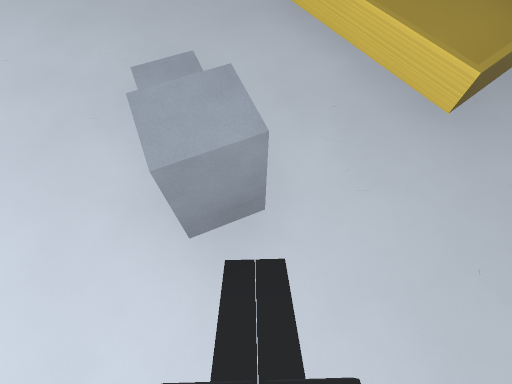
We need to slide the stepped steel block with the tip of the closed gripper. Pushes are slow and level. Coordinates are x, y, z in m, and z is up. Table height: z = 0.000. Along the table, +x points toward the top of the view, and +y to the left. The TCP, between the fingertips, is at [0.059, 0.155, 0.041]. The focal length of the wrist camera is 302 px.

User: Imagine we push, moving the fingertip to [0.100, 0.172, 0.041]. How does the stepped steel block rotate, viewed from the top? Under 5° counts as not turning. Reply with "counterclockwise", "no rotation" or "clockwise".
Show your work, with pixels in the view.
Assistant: The push goes from [255, 271] to [216, 174].
In the view, it goes mostly up.
The center of mass is at [197, 141]. Projected to the push's height, it's at [191, 120].
The push's line passes through the center of mass.
Pushing up, through the center of mass, slides it with almost no turn.
Answer: no rotation

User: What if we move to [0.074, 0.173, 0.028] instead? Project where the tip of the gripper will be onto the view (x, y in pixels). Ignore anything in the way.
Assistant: [212, 244]

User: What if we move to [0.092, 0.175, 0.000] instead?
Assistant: [219, 227]
